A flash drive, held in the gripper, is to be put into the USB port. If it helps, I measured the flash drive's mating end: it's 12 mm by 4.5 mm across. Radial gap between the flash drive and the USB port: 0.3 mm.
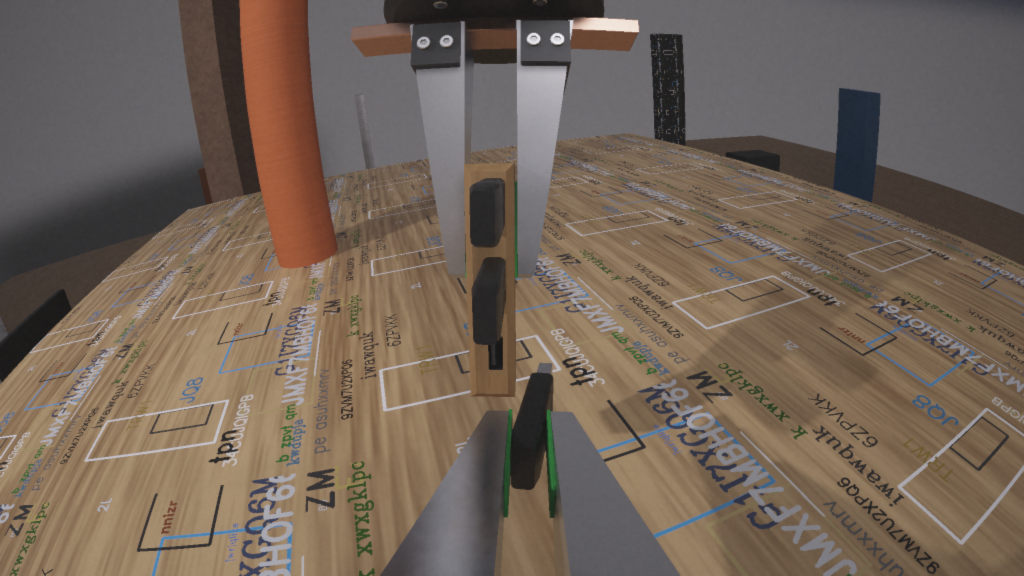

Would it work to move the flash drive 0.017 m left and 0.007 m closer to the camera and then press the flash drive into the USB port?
No. Tilt the flash drive's back end 8° right, pivoting on its leading end. Then make that move, and push it straight in.

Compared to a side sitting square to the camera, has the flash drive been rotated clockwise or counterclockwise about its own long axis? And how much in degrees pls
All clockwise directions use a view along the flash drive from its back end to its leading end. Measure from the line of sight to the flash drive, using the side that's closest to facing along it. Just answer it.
counterclockwise, 12°

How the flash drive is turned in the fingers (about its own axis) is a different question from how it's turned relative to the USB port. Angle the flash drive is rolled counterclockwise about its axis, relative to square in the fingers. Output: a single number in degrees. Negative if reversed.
+1
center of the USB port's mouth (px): x=495, y=353
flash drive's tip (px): x=545, y=378
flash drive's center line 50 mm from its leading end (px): x=523, y=464
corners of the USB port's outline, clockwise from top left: x=487, y=336, x=502, y=336, x=503, y=370, x=488, y=369
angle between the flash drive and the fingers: 8°
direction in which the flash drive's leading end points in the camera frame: [0.17, -0.26, 0.95]
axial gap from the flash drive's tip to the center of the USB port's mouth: 0.005 m
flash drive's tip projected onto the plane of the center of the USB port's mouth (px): x=545, y=372
